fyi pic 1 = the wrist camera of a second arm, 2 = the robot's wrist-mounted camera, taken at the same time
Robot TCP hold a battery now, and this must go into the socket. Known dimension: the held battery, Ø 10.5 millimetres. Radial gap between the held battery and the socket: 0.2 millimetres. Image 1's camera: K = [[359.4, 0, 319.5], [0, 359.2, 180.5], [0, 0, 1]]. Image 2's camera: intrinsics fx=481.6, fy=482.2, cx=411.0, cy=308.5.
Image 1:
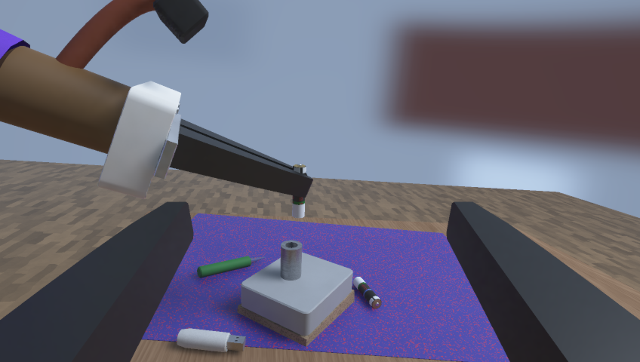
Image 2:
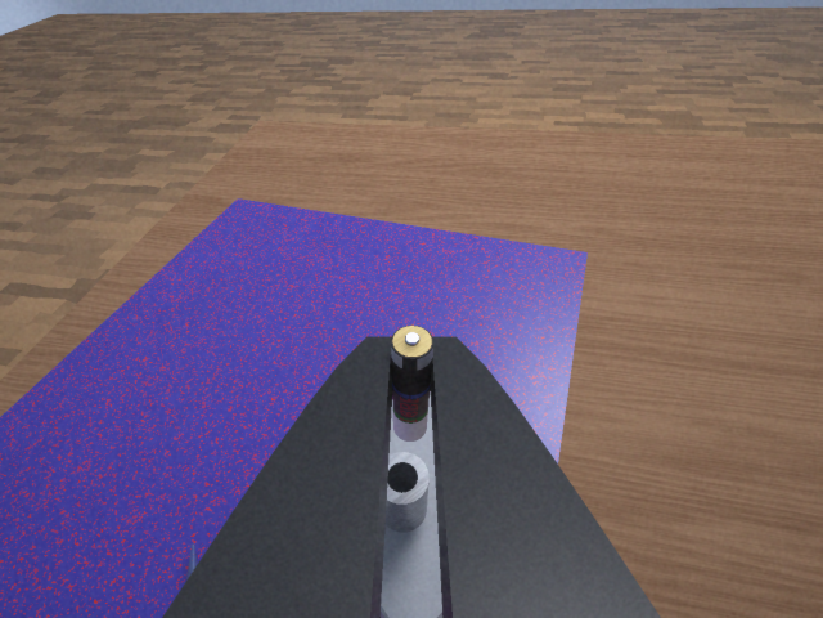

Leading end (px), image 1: (298, 216)
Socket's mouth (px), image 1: (291, 245)
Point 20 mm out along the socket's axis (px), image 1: (292, 223)
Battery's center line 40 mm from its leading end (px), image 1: (299, 170)
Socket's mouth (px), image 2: (402, 477)
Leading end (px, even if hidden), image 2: (410, 426)
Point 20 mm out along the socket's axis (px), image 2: (401, 451)
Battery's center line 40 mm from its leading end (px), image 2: (412, 350)
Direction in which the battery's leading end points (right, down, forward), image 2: [-0.01, 0.66, 0.75]
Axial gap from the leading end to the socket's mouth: 27.7 mm
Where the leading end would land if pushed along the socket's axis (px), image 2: (410, 464)
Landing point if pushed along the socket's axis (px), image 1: (297, 245)
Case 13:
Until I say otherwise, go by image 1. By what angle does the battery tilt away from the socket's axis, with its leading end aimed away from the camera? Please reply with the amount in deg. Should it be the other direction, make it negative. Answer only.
1.0
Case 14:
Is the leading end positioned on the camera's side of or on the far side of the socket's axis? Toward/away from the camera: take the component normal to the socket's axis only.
Camera's side
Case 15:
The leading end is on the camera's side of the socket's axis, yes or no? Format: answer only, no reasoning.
Yes
